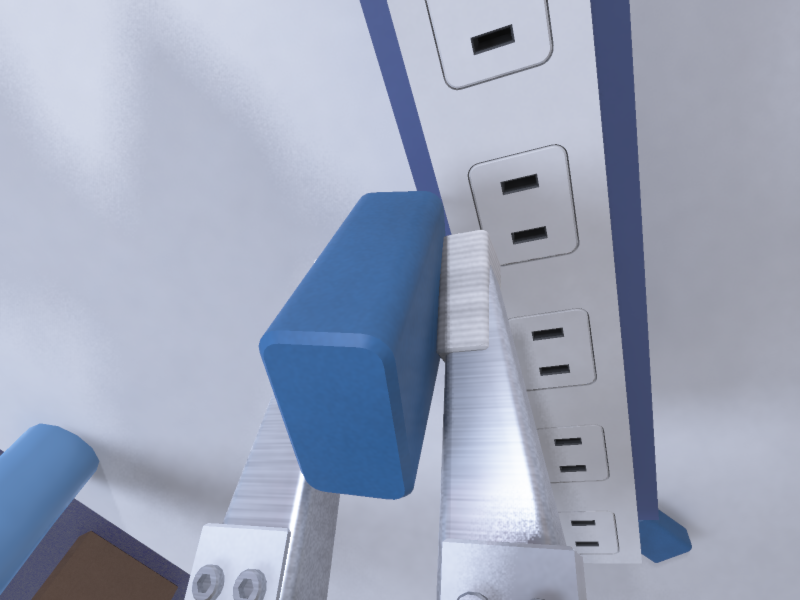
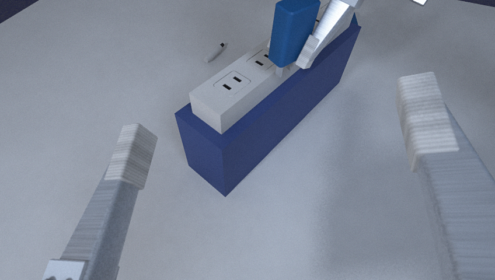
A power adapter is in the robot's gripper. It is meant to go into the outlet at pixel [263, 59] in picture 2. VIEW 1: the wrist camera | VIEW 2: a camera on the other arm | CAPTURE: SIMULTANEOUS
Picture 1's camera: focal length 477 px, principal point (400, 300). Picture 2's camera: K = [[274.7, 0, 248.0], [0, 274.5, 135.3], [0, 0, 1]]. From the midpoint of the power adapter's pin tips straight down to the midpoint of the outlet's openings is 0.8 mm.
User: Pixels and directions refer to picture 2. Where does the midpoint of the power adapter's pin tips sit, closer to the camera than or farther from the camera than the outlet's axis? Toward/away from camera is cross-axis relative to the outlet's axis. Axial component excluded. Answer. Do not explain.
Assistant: closer

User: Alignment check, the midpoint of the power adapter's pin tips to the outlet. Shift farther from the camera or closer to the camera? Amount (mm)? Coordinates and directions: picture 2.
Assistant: farther, 15.0 mm
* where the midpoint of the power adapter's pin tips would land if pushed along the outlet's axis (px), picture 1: (420, 224)
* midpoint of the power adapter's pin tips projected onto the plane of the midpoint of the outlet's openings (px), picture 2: (283, 73)
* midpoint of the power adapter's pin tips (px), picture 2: (283, 72)
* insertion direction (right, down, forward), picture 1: [0.17, -0.55, 0.82]
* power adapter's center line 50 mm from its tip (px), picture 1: (365, 363)

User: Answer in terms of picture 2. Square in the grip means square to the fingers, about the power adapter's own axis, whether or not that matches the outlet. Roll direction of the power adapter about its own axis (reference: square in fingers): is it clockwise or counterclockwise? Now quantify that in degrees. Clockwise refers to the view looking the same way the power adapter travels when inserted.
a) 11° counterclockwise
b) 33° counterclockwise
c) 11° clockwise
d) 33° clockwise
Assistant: c
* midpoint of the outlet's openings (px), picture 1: (524, 210)
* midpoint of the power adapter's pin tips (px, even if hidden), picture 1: (420, 225)
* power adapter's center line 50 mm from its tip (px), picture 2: (295, 19)
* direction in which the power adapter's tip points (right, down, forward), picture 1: [0.20, -0.55, 0.81]
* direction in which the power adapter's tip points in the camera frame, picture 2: [-0.06, 0.58, 0.81]
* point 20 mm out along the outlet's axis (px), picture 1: (528, 251)

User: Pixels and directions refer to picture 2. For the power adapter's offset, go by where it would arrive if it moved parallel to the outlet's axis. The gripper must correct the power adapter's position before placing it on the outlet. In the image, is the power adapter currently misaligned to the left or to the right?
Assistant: To the right

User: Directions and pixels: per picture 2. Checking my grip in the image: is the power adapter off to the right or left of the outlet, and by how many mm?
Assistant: Right, 19.2 mm

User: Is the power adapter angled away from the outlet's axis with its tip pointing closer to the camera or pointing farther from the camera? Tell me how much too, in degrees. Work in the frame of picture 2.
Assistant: farther, 1°

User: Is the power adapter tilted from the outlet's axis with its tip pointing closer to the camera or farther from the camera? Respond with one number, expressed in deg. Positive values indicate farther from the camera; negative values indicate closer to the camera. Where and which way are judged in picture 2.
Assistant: 1

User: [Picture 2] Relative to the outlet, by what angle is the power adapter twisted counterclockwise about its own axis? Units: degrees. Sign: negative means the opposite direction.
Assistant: -11

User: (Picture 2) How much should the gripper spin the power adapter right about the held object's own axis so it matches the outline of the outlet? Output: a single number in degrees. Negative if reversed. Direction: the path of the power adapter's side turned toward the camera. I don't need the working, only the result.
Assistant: 11
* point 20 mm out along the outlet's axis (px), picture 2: (265, 40)

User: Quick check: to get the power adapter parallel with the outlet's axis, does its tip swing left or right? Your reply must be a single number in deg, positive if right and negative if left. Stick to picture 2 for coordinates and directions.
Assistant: 1

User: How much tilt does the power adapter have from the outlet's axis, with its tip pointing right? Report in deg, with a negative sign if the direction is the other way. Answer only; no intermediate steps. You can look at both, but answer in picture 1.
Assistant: 2

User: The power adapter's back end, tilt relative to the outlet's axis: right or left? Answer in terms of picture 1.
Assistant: left
